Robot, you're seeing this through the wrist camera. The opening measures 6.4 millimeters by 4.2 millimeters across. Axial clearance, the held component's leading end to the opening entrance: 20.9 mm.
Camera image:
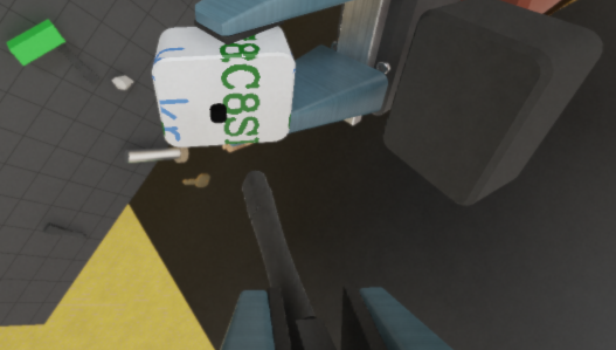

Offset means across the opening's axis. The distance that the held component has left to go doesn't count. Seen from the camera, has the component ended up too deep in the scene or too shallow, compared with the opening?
Too deep
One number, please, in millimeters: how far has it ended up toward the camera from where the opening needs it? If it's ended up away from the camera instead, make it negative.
-1.4 mm
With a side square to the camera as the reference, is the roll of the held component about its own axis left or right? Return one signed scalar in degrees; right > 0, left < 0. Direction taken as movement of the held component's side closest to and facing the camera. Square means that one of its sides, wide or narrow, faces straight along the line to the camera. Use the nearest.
32
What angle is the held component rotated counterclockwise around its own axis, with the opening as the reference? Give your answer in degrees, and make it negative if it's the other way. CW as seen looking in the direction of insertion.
-21
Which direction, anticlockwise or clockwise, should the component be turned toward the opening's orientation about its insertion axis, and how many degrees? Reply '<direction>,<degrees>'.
anticlockwise,21
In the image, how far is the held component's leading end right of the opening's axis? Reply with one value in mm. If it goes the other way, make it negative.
6.3
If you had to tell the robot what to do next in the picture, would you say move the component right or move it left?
I'd say move it left.
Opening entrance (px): [218, 113]
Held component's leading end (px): [252, 179]
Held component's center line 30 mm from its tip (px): [302, 341]
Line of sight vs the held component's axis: 50 deg
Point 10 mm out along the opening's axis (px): [219, 141]
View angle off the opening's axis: 38 deg
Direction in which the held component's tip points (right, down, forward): [-0.20, -0.60, 0.77]
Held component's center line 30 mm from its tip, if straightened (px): [274, 346]
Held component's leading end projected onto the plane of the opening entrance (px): [243, 115]
